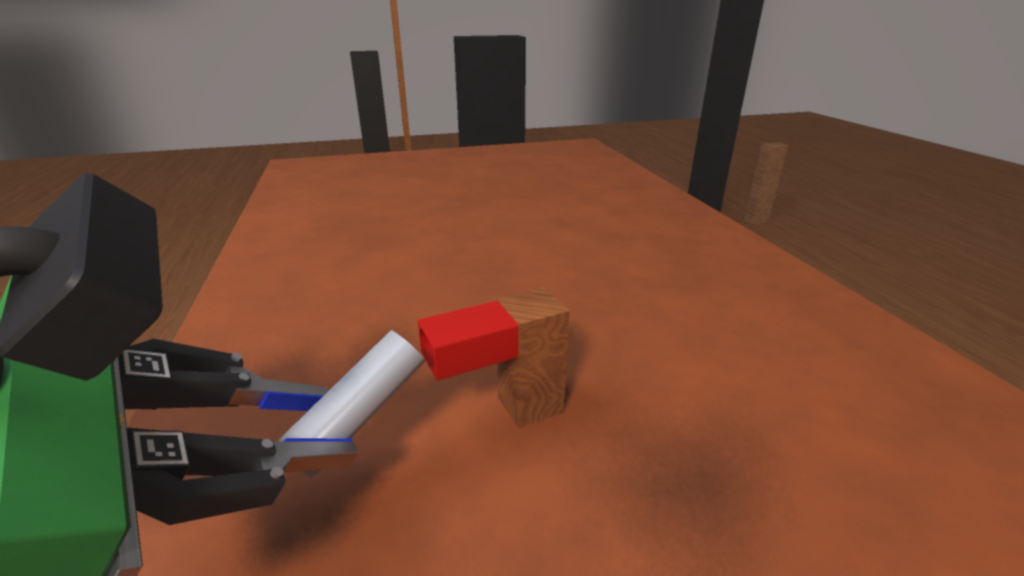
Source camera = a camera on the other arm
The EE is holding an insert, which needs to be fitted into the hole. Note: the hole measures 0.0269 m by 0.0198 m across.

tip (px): (407, 346)
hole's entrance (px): (426, 349)
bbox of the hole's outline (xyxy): [419, 328, 434, 370]
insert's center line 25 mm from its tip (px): (372, 381)
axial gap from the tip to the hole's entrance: 10 mm
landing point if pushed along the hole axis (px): (426, 341)

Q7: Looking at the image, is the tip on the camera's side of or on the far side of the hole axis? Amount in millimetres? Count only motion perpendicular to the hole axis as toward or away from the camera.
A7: Can't tell exactly from this view: somewhere between 13 mm to the camera's side and 1 mm to the camera's side. A closer look or another angle would help.

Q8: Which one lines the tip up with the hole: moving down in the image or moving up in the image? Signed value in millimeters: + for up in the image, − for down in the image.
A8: -4

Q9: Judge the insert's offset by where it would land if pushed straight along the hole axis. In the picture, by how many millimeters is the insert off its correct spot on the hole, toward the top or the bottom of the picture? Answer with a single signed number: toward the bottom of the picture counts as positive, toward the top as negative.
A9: -4 mm

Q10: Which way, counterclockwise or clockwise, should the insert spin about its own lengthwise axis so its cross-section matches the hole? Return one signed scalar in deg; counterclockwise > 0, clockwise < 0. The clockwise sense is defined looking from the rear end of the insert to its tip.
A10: 9.9

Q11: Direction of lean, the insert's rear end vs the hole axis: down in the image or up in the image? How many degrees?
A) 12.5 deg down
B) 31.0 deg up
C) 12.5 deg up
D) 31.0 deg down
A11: D
